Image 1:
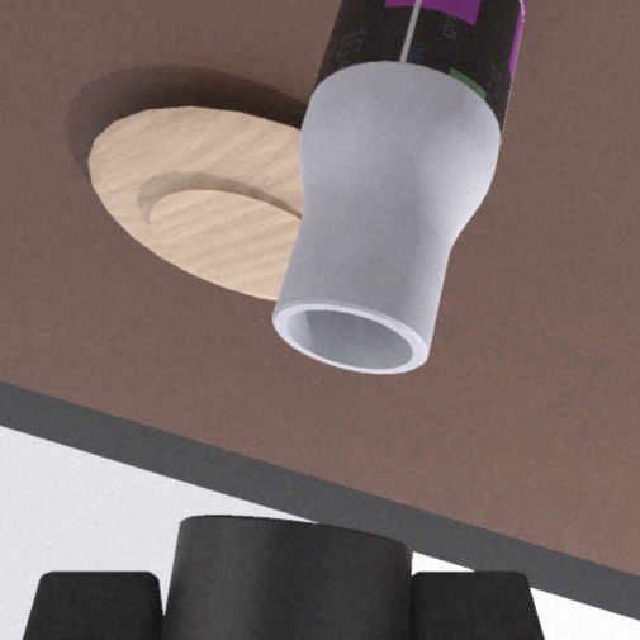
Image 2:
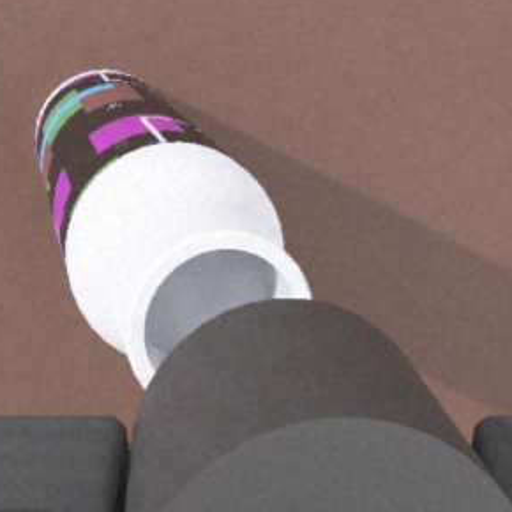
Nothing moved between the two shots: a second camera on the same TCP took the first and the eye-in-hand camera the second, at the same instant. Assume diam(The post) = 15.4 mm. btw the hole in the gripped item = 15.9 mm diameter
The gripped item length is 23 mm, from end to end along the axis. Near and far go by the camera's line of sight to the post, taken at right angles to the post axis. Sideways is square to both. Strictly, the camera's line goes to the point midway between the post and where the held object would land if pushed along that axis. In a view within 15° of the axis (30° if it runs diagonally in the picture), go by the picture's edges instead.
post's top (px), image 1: (348, 341)
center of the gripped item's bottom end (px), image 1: (296, 535)
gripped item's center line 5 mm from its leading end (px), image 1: (289, 598)
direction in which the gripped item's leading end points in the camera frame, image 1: [0.12, -0.91, 0.40]
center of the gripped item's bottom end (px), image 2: (283, 449)
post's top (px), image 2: (222, 326)
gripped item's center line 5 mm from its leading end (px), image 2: (292, 480)
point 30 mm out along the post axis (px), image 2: (329, 497)
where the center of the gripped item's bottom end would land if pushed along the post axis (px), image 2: (224, 349)
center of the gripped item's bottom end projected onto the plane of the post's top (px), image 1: (347, 332)

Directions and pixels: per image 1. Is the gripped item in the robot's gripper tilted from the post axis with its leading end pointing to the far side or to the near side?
near side

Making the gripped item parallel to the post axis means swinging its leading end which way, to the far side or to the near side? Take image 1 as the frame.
far side

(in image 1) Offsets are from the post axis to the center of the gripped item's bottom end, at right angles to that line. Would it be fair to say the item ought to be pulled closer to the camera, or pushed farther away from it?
pushed

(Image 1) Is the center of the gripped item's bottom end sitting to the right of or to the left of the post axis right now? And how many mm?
left, 0.2 mm

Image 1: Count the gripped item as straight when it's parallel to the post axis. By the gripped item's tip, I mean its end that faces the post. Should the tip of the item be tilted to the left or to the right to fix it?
The tip should be tilted to the right.

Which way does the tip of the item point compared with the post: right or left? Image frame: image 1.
Left
